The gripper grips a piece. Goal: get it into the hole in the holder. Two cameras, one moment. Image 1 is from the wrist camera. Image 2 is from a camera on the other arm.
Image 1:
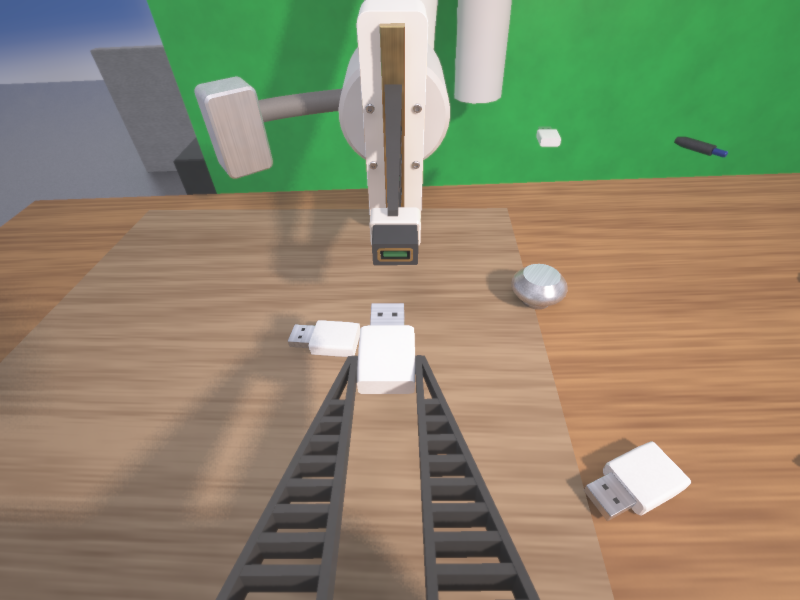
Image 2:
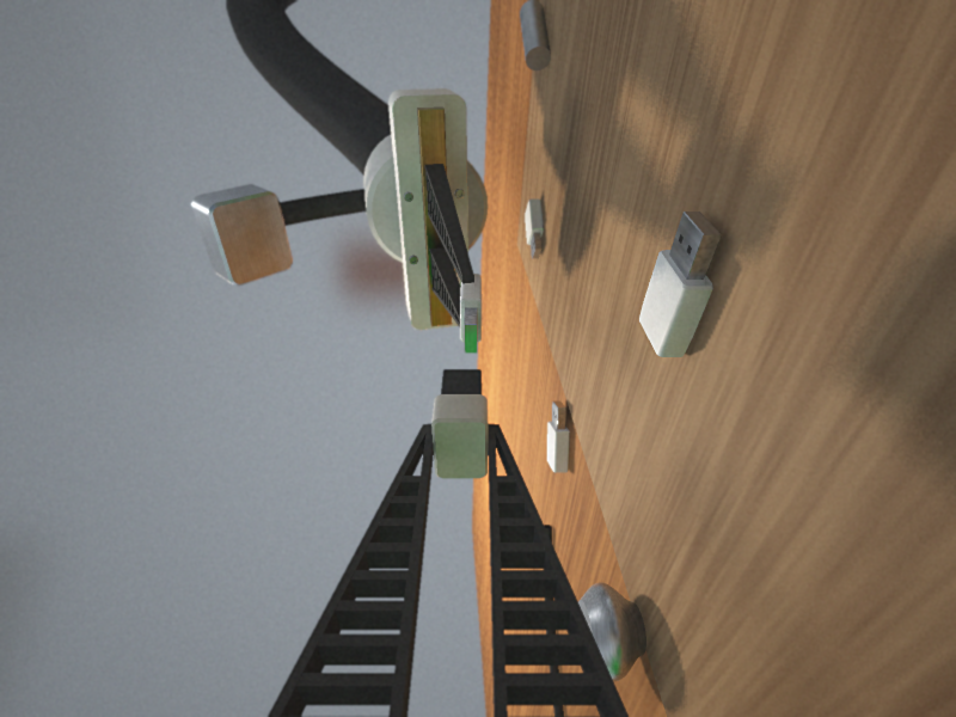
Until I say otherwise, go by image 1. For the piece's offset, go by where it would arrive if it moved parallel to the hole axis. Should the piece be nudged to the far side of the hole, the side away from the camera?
No

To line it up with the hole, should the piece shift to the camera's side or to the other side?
the camera's side

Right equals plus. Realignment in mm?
3 mm

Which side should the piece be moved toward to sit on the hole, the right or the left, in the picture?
right

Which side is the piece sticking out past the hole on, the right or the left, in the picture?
left
